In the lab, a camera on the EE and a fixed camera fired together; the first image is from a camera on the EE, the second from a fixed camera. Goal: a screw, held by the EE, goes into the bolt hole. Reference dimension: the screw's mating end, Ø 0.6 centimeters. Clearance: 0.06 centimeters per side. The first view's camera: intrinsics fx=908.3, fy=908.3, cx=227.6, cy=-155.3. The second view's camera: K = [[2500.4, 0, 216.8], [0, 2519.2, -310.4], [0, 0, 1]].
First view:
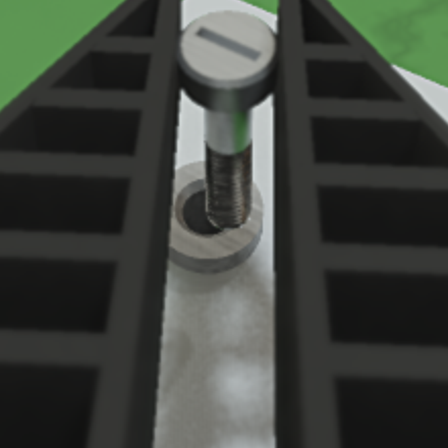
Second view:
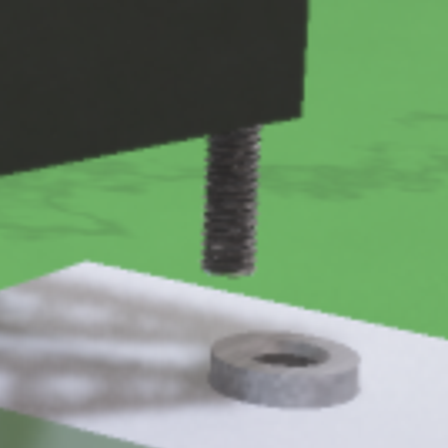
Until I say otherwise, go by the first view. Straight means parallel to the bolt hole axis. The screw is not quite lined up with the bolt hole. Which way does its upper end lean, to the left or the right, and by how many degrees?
To the left, 2°

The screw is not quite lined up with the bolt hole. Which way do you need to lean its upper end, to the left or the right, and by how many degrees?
To the right, 2°

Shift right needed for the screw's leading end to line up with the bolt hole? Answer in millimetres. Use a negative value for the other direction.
-2.8

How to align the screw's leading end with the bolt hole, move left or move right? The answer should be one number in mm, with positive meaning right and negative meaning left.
-2.8

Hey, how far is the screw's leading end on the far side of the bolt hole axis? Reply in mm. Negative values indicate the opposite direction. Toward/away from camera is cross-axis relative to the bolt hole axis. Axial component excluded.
-6.6

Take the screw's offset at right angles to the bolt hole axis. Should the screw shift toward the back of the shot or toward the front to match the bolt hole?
Toward the back

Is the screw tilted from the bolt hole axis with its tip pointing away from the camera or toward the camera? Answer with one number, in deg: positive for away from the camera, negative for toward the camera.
1
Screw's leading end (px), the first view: (228, 210)
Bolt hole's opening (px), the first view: (208, 207)
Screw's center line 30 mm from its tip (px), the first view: (228, 48)
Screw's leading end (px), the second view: (228, 271)
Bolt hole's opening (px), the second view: (285, 353)
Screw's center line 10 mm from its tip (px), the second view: (232, 173)
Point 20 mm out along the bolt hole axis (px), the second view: (297, 161)
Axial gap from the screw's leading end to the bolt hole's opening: 8.8 mm
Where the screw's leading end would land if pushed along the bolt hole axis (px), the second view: (222, 356)
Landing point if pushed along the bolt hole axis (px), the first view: (227, 250)
